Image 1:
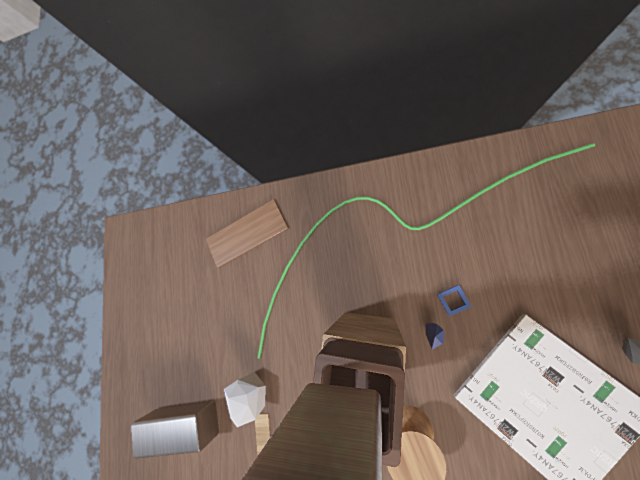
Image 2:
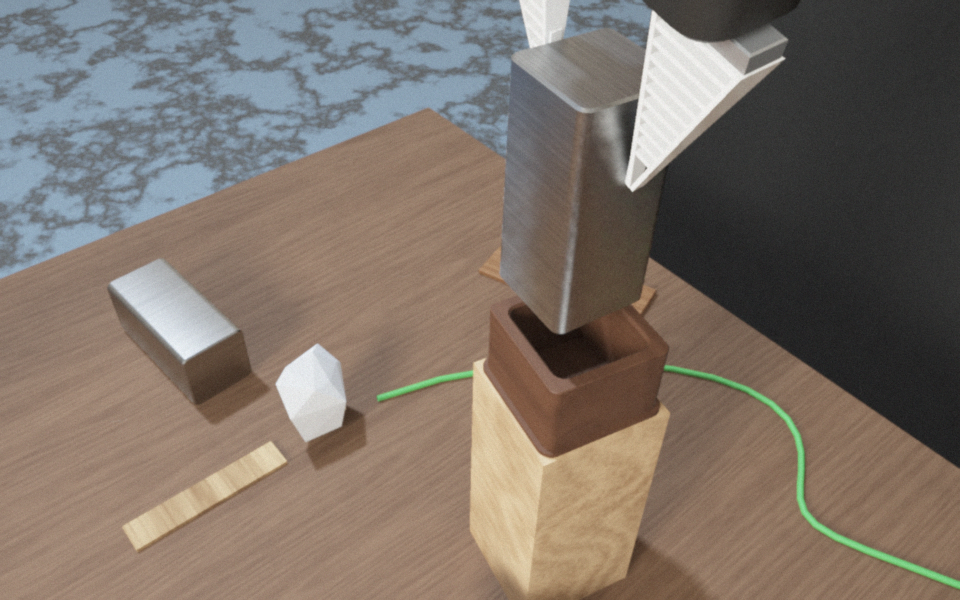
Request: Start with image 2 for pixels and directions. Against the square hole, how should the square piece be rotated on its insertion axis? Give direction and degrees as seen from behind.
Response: Clockwise 5°
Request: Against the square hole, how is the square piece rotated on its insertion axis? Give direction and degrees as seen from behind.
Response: Anticlockwise 5°
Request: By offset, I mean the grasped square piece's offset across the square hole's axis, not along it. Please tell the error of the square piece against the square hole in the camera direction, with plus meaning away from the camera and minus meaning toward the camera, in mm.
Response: +2.6 mm
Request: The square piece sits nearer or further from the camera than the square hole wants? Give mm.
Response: Further, 2.6 mm.
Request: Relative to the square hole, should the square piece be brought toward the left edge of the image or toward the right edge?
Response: It should be brought toward the right edge.
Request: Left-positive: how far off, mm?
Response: 5.1 mm
